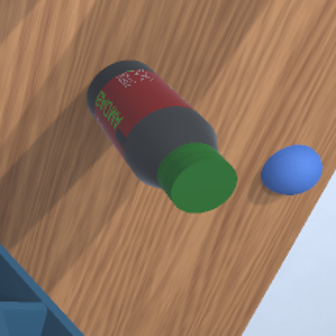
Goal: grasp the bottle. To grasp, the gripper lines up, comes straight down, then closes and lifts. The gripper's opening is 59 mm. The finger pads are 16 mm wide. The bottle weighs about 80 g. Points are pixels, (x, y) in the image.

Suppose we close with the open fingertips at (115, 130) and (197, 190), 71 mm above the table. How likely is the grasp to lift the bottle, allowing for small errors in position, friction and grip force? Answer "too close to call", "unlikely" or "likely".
likely
